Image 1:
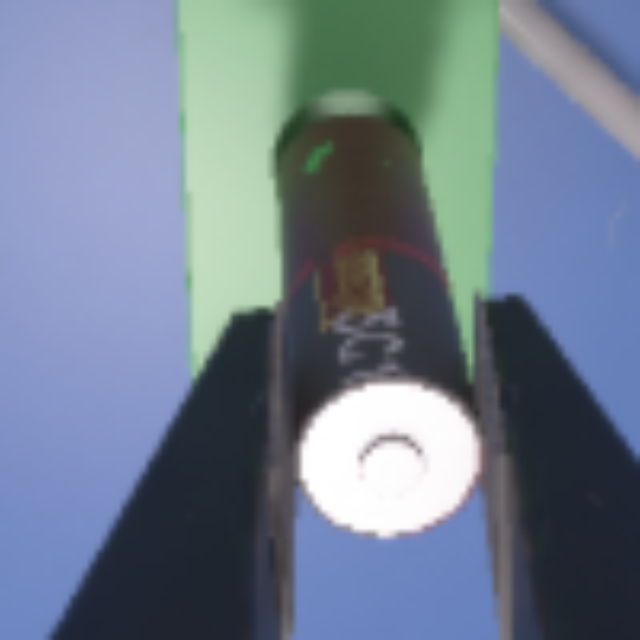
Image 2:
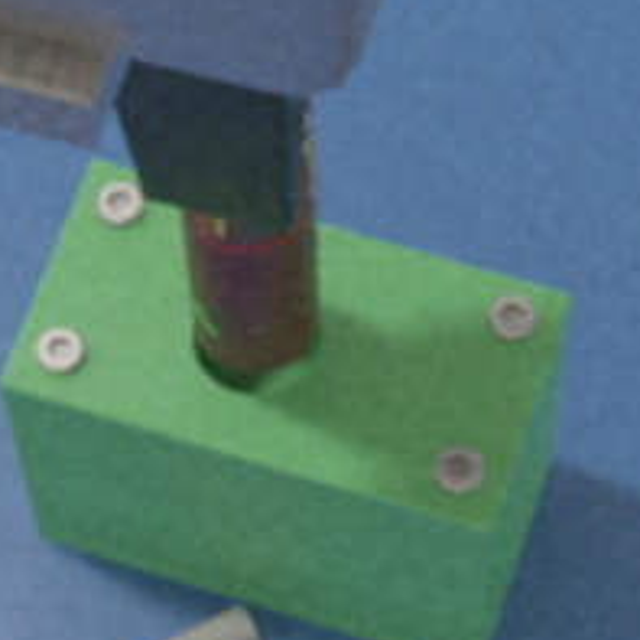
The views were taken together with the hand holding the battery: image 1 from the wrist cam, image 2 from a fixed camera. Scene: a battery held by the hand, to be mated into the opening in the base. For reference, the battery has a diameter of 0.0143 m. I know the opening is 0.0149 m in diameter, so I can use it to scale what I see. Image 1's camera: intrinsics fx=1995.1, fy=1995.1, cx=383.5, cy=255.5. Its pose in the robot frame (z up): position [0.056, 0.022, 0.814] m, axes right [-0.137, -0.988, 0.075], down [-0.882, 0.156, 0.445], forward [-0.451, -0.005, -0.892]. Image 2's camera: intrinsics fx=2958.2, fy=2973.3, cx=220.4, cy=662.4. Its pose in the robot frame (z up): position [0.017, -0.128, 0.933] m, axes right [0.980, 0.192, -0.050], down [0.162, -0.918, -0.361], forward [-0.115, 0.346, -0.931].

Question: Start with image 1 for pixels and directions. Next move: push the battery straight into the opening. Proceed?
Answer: Yes. It's lined up and straight, so guide it straight in.
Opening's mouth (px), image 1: [347, 162]
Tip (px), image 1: [350, 180]
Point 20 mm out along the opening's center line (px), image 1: [360, 253]
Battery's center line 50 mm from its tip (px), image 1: [390, 460]
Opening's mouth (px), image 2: [256, 336]
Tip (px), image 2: [256, 316]
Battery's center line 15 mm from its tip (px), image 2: [251, 250]
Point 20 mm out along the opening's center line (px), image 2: [249, 248]
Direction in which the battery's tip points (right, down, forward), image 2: [0.05, 0.36, 0.93]
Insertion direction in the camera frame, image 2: [0.05, 0.36, 0.93]
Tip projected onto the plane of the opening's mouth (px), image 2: [258, 336]
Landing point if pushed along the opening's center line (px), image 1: [347, 160]
